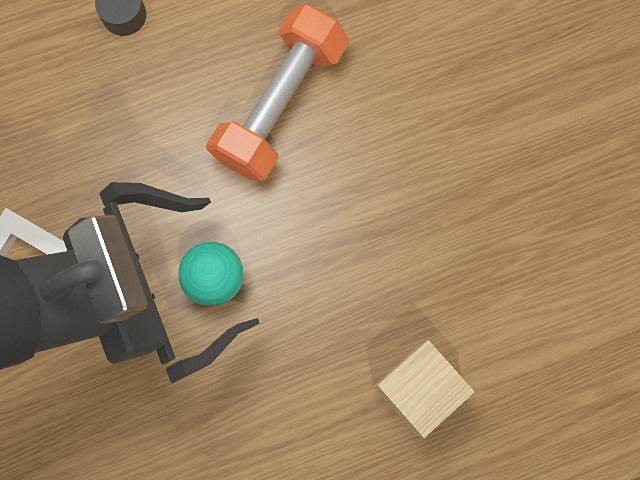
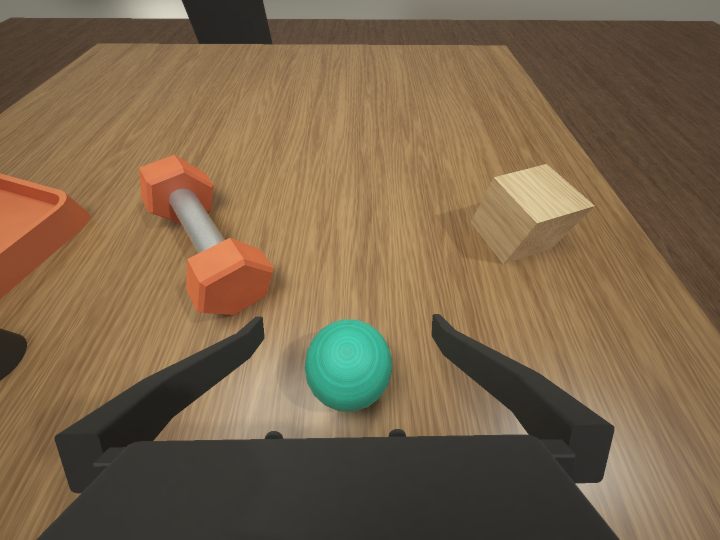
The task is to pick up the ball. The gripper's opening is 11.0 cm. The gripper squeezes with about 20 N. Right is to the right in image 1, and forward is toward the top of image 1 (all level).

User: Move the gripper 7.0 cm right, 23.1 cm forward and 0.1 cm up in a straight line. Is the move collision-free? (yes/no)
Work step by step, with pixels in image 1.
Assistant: Path of the gripper's tip: (228, 262) to (309, 15)
Height above the table: 4.6 cm to 4.7 cm
After 4.3 cm, a finger hits the dumbbell at (223, 152).
Answer: no
